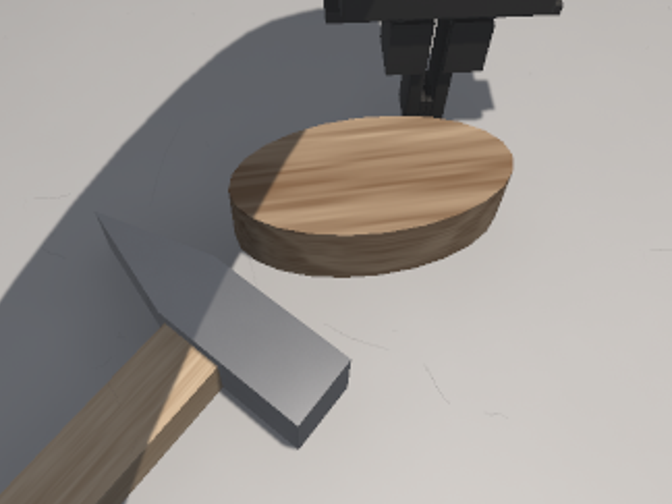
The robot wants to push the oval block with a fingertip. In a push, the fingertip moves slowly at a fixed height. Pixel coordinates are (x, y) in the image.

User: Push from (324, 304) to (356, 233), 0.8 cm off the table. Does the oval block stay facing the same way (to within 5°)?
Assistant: Yes
